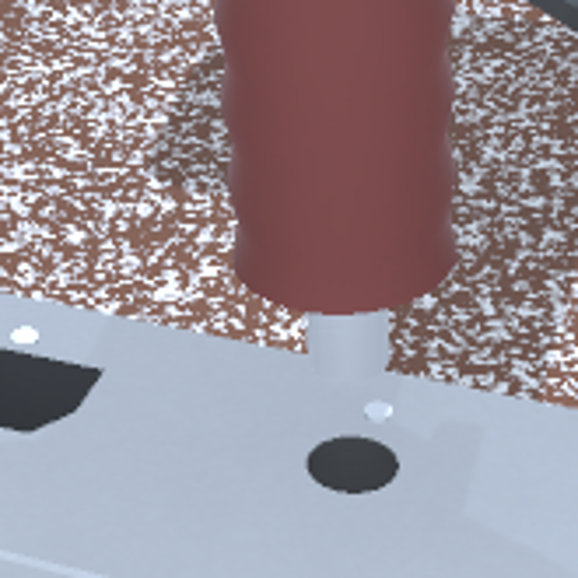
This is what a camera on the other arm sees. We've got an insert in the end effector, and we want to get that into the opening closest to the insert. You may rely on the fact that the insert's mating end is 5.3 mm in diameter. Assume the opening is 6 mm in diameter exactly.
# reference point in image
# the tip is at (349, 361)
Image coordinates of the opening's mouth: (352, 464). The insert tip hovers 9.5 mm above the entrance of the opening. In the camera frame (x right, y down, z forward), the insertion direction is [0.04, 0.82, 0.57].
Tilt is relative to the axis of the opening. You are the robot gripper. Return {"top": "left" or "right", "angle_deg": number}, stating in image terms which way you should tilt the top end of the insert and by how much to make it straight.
{"top": "right", "angle_deg": 3.5}
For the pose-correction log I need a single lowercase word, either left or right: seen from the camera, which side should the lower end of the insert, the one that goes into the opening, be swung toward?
left
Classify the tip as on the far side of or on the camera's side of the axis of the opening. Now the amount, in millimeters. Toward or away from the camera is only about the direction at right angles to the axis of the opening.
camera's side, 1 mm
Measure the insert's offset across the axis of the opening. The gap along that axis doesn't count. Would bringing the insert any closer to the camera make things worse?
Yes
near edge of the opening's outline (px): (351, 492)
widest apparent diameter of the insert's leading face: 82 px
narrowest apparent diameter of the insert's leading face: 47 px
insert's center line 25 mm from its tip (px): (333, 12)
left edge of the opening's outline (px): (307, 462)
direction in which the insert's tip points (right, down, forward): [0.10, 0.83, 0.55]
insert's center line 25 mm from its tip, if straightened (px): (359, 15)
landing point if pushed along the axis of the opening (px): (345, 475)
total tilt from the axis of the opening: 3.5°
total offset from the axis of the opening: 1 mm
